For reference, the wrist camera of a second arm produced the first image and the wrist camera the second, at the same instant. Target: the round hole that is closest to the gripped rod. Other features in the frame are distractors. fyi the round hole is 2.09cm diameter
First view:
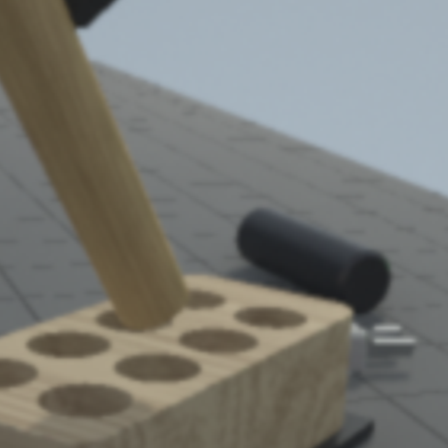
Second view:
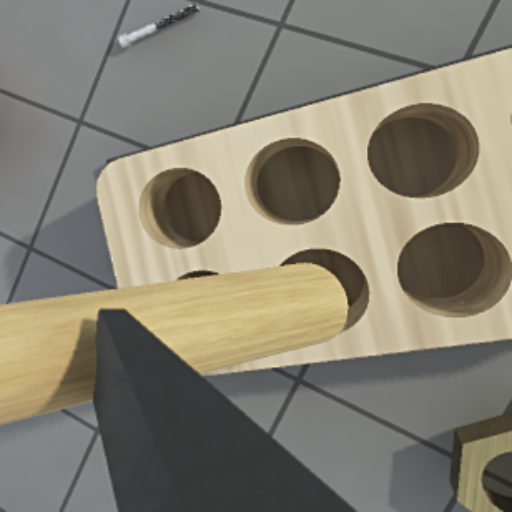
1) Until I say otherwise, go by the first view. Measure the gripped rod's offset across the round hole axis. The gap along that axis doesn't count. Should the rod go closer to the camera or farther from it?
Farther

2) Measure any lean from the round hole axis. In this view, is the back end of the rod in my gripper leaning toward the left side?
Yes

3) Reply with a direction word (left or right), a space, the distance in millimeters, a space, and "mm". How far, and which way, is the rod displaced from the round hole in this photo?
left 1.1 mm

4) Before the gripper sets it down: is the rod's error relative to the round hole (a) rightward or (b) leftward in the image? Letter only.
b

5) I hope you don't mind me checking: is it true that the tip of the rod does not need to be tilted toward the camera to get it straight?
No

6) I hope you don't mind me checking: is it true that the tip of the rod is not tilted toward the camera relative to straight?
Yes
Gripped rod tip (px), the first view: (153, 303)
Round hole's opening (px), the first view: (157, 367)
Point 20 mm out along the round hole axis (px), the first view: (158, 286)
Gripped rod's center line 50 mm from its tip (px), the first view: (64, 114)
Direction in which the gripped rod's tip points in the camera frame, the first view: [0.25, 0.66, 0.71]
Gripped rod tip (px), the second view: (307, 303)
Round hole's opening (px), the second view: (318, 292)
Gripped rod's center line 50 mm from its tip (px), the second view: (143, 335)
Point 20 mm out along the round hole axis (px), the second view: (316, 304)
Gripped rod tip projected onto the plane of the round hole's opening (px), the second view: (310, 293)
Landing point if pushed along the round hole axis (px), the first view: (153, 369)
